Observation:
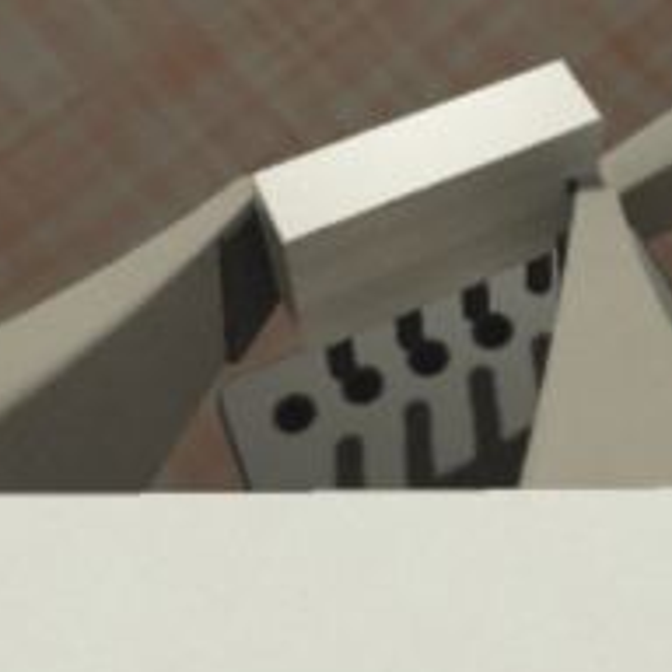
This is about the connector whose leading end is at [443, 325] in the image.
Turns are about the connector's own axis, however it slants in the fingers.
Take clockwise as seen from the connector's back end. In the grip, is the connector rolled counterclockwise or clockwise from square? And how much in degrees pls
Counterclockwise, 29 degrees

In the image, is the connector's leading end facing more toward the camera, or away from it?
Away
